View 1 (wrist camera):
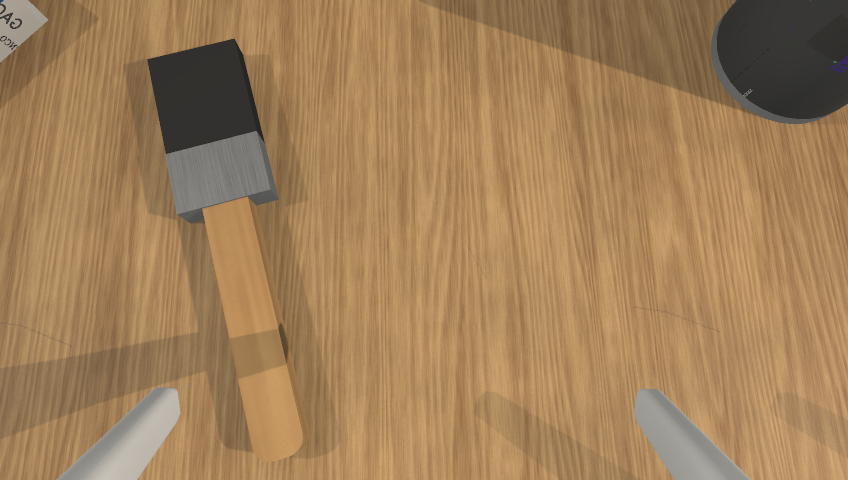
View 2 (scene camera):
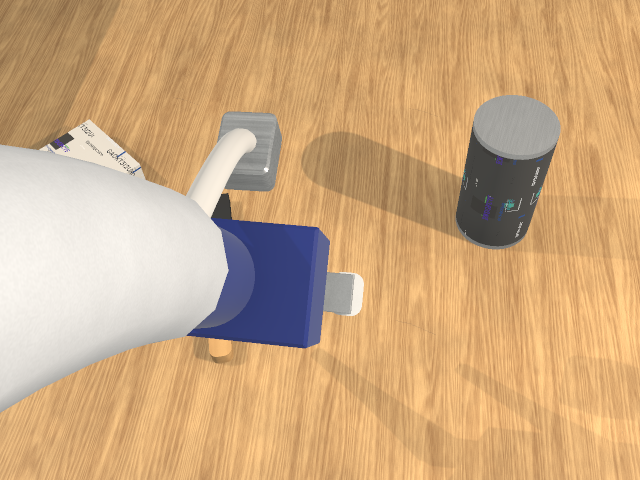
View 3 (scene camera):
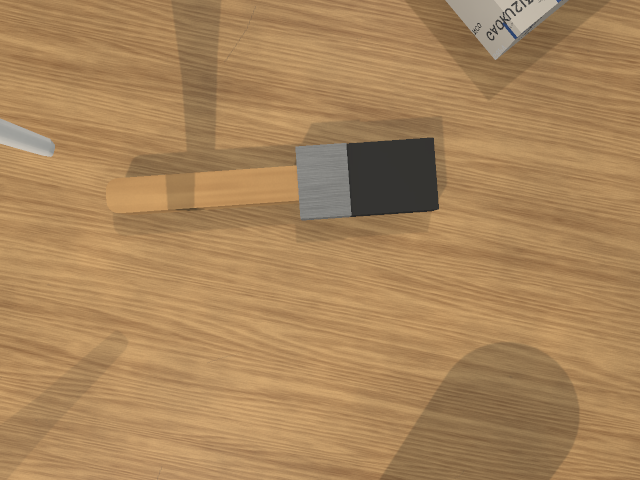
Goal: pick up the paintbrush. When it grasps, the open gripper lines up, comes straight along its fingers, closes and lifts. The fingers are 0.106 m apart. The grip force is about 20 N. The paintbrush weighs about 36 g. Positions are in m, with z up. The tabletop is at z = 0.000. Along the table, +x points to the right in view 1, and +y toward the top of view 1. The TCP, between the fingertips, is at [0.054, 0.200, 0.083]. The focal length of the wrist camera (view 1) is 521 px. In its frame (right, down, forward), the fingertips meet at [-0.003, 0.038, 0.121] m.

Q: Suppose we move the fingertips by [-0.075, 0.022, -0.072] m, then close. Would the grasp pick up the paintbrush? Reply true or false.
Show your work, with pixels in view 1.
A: Open fingertips: [66, 327] and [352, 329]
Their height above the table: 0.010 m
Way in: clear.
The fingers overlap it by 0.005 m from their tips.
Width at the pads: 0.018 m
Once gripped, the pads press on it about 5° from head-on.
Weight: about 36 g
Center of mass: [230, 208]
The pads can hold that.
Answer: true

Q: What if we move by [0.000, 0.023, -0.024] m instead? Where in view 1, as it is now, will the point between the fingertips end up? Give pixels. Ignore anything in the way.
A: [410, 312]

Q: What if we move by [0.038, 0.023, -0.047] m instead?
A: [523, 319]

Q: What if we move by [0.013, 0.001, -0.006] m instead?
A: [462, 398]

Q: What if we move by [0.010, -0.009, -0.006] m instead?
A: [449, 438]

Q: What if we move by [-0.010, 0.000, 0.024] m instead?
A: [353, 411]

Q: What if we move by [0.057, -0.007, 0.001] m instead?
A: [656, 436]

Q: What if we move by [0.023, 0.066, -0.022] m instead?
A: [485, 171]
